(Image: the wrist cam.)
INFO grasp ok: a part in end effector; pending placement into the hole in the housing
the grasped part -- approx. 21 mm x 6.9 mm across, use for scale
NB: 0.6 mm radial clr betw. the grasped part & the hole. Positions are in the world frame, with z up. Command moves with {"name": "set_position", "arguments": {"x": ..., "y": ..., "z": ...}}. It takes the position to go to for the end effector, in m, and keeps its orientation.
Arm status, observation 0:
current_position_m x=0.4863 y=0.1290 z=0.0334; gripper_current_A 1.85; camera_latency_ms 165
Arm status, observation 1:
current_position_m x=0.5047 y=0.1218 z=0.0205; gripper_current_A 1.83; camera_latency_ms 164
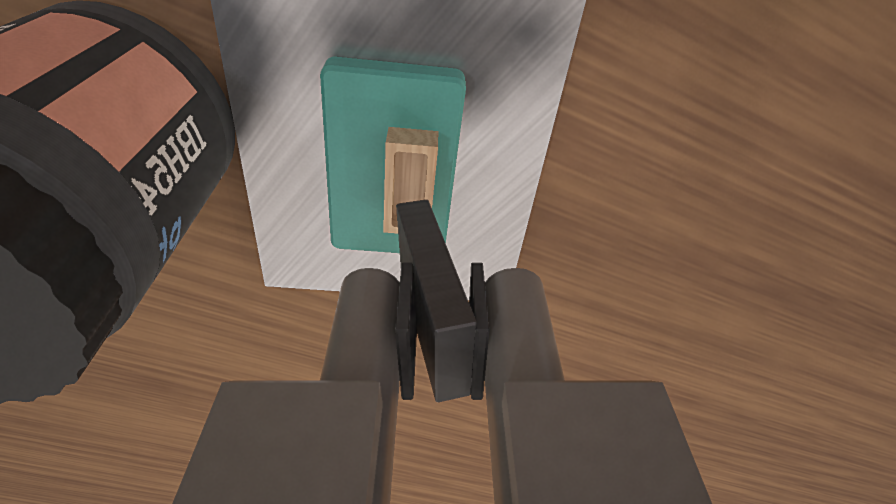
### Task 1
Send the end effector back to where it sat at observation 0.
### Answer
{"name": "set_position", "arguments": {"x": 0.4863, "y": 0.1290, "z": 0.0334}}
